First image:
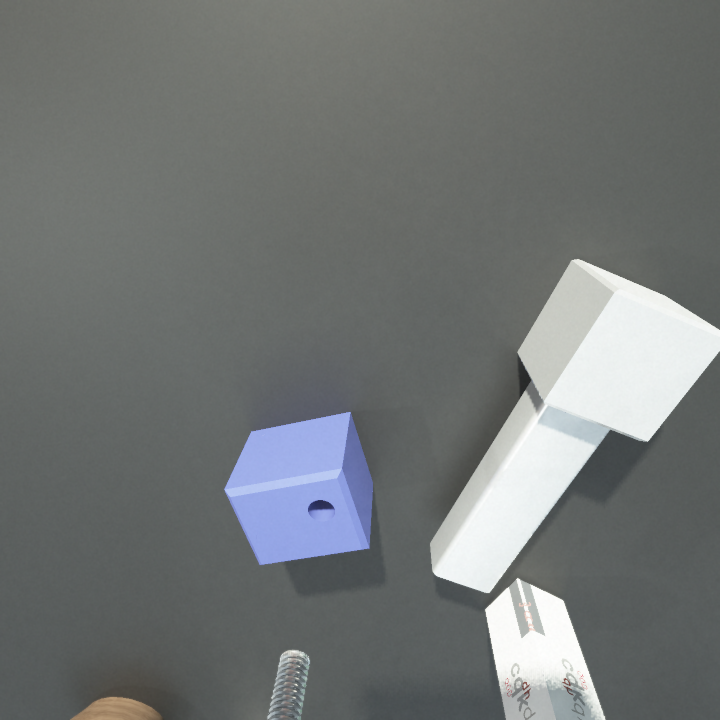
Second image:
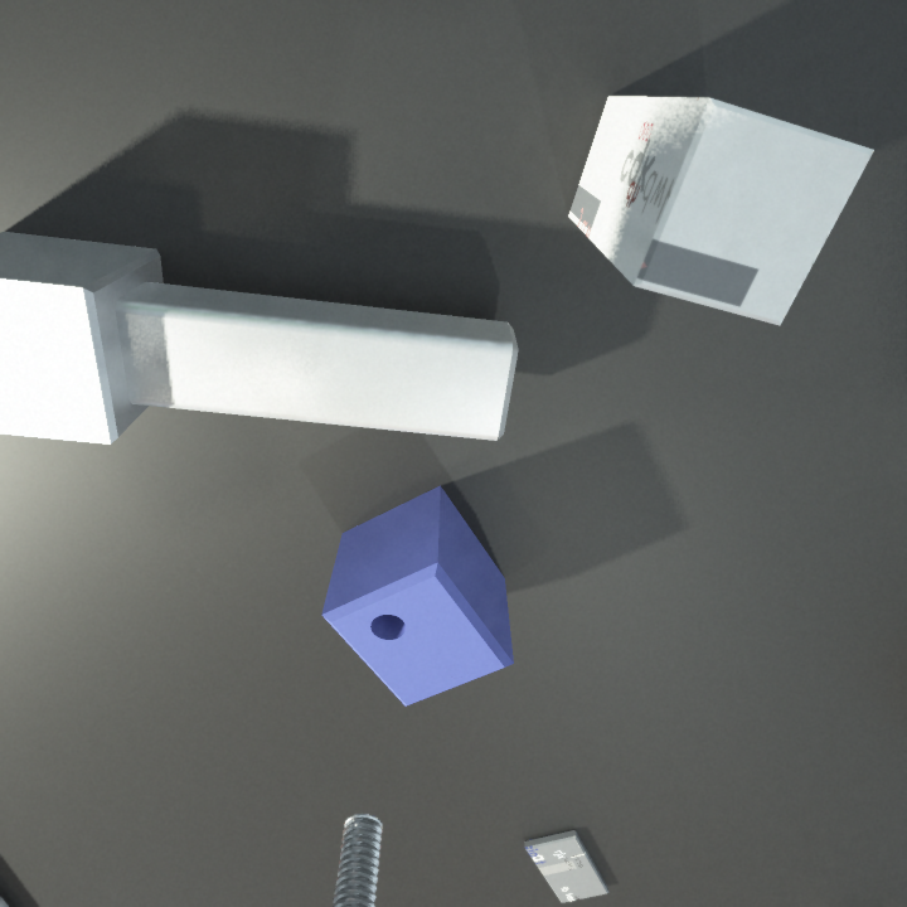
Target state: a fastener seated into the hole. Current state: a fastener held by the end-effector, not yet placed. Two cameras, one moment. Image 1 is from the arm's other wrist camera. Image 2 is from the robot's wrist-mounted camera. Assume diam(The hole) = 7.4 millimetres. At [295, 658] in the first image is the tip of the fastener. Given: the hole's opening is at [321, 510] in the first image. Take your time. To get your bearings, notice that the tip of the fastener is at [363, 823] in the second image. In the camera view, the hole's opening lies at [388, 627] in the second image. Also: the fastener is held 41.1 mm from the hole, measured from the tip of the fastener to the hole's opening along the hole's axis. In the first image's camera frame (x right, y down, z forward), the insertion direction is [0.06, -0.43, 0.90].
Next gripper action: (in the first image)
It's lined up and straight, so slide it straight in.
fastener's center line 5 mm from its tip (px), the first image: [290, 684]
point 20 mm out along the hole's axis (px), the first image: [310, 570]
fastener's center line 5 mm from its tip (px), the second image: [359, 858]
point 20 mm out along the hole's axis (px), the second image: [378, 708]
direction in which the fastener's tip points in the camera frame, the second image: [0.00, -0.50, 0.87]
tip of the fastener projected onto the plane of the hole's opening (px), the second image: [388, 626]
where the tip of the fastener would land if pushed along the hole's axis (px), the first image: [322, 511]
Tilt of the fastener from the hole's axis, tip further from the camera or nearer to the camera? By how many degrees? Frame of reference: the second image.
0°
